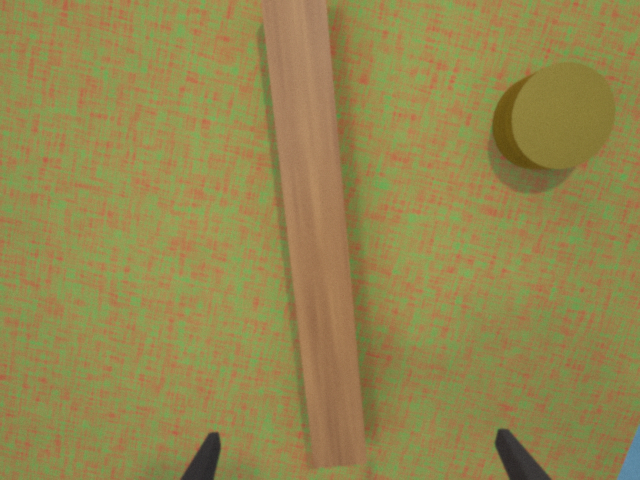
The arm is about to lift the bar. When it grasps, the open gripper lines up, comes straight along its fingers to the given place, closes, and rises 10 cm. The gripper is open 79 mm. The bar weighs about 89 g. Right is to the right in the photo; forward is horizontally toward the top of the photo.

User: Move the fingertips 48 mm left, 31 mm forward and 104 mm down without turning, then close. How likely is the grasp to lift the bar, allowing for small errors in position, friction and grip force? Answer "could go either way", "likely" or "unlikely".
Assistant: unlikely
